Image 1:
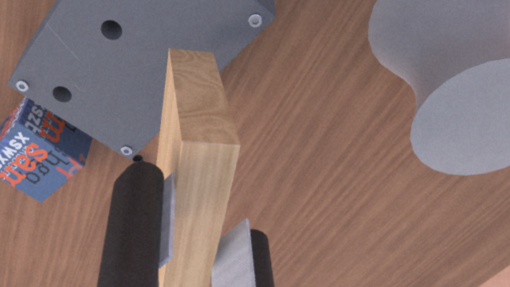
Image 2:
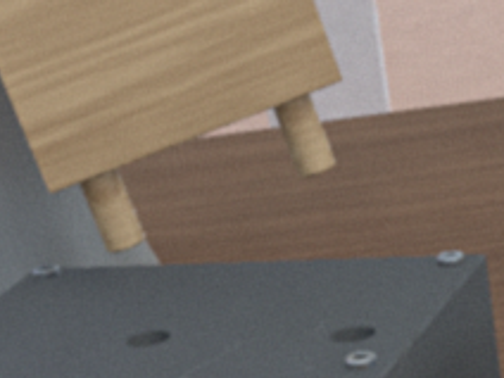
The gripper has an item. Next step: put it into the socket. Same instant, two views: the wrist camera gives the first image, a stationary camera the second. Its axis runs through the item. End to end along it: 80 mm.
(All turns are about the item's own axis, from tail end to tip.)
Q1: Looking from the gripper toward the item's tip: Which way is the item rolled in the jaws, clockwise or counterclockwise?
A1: counterclockwise

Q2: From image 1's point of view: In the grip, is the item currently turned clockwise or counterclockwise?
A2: counterclockwise

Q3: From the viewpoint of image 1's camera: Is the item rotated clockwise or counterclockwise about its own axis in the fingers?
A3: counterclockwise
